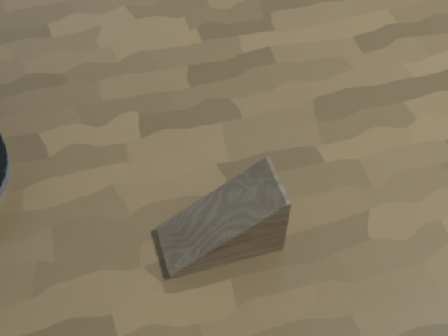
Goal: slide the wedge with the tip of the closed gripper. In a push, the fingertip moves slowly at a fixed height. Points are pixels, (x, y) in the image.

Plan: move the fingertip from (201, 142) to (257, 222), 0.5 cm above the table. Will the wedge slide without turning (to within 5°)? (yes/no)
no
